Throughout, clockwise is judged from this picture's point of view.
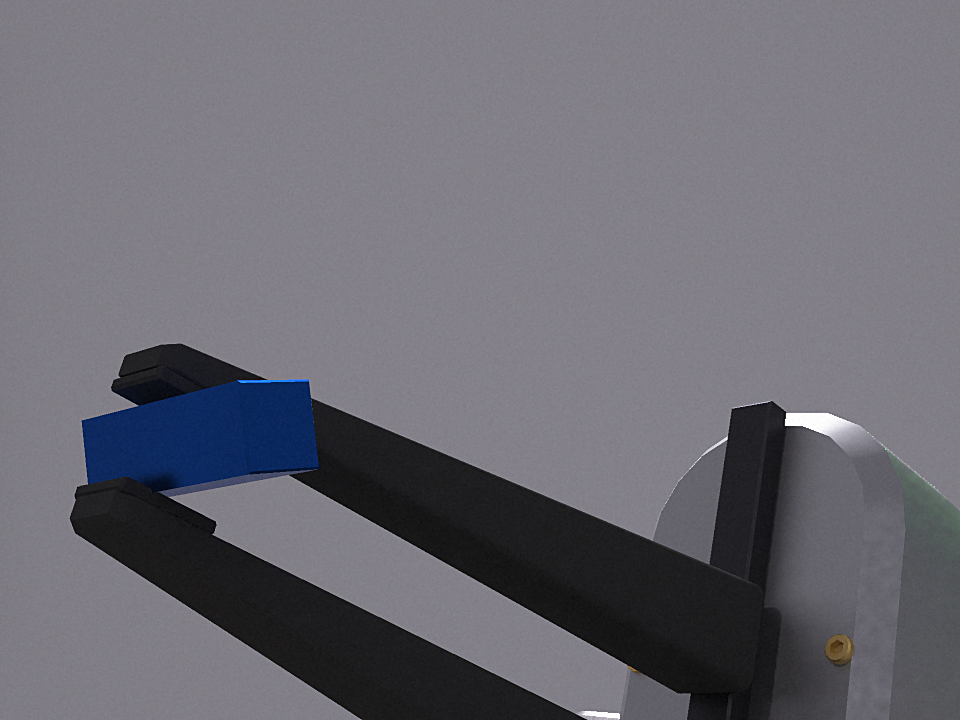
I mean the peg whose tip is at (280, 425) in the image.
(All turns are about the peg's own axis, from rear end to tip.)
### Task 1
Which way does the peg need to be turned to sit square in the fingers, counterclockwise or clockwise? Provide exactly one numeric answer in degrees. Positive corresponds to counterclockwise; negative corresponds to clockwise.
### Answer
-27
